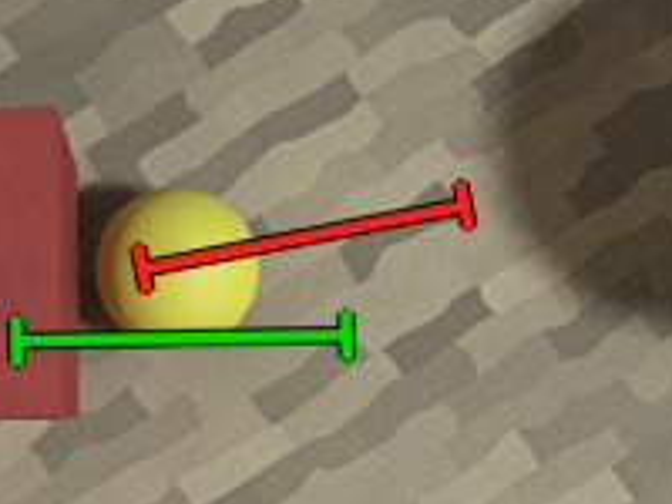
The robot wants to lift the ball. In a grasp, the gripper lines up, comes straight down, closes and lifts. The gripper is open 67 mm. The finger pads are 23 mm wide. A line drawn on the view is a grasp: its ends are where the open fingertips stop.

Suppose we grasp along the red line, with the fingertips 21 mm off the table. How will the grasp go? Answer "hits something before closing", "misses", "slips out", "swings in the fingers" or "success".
hits something before closing
